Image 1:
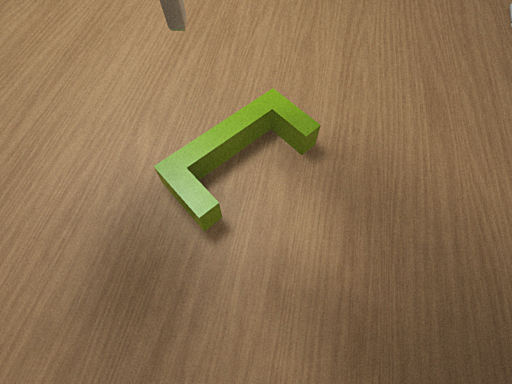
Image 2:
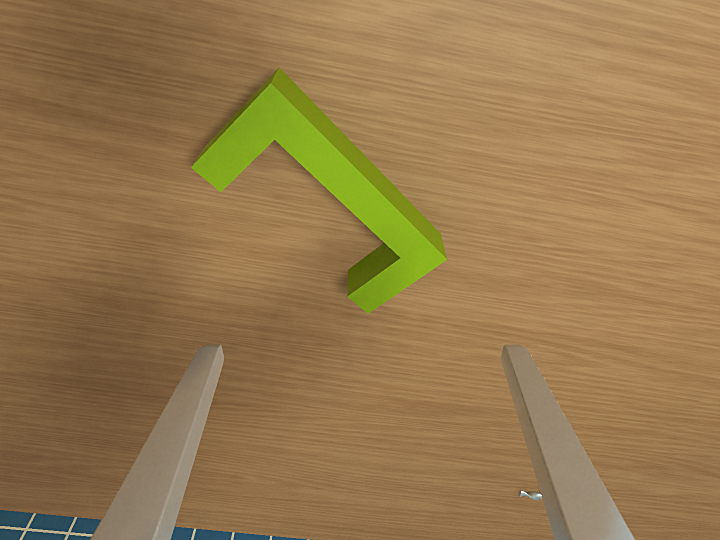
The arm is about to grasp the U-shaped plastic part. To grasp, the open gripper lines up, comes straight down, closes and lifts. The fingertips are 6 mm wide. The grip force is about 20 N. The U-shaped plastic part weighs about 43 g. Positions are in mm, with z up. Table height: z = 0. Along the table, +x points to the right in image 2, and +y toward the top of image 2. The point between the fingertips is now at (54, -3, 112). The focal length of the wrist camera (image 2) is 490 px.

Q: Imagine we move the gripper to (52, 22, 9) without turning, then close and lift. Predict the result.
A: A finger hits the U-shaped plastic part on the way in.

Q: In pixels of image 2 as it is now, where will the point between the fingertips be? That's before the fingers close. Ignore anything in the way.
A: (357, 102)

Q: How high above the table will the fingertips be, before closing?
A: 9 mm

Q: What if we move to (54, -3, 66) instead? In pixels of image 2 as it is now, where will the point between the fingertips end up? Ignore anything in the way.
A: (362, 244)

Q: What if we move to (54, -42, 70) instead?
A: (361, 342)

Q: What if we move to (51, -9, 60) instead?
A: (353, 250)

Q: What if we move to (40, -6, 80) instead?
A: (316, 280)
